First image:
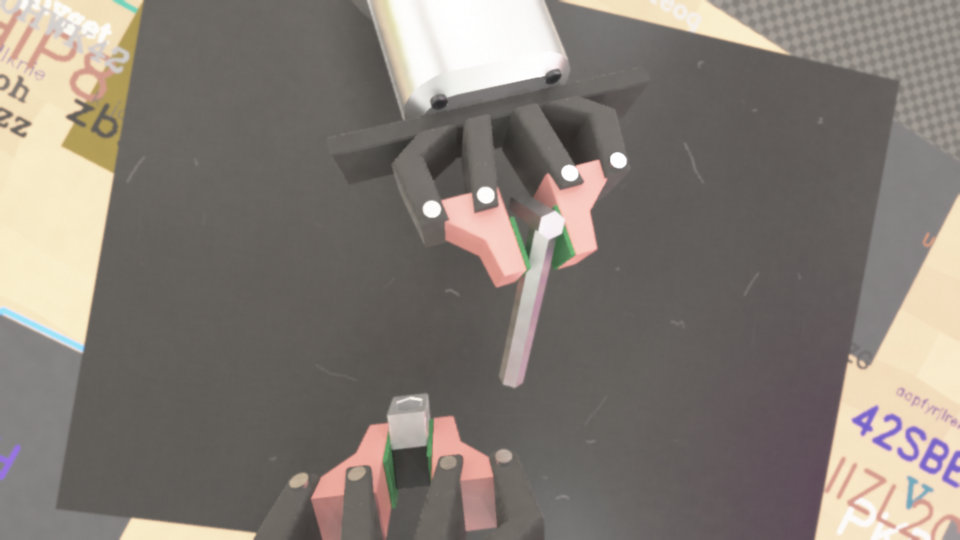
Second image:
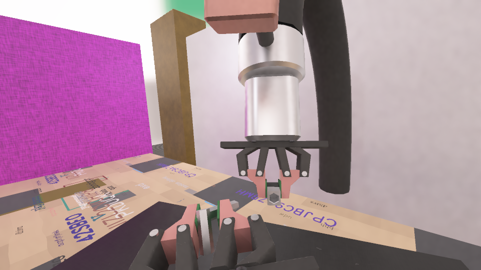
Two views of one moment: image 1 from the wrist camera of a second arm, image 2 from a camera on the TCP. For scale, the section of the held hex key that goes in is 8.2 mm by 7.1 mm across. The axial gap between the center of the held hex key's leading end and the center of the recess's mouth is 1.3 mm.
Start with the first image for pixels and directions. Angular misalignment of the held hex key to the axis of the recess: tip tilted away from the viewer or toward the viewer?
Away
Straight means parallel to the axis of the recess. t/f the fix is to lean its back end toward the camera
false
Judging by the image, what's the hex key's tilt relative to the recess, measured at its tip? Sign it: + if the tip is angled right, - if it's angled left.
-11°
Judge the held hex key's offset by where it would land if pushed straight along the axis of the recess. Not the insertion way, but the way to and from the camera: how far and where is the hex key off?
5.7 mm too far from the camera
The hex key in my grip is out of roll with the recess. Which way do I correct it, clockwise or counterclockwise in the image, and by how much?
Clockwise, by 13°.
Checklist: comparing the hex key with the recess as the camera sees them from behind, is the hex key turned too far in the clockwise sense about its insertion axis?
No
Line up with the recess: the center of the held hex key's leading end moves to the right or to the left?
Left
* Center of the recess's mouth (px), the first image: (408, 403)
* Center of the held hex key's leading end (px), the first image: (510, 380)
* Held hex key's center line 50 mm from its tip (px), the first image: (541, 240)
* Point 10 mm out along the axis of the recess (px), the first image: (405, 373)
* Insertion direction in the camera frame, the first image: [0.08, 0.99, 0.11]
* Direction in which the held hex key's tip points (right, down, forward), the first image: [-0.14, 0.91, 0.38]
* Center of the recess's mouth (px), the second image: (273, 198)
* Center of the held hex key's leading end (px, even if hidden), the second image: (235, 205)
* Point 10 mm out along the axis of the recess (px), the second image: (274, 203)
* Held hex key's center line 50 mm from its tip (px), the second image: (208, 215)
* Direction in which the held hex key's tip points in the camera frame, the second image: [0.31, 0.22, 0.92]
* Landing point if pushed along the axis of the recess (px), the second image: (235, 204)
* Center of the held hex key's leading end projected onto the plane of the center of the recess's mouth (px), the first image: (510, 384)
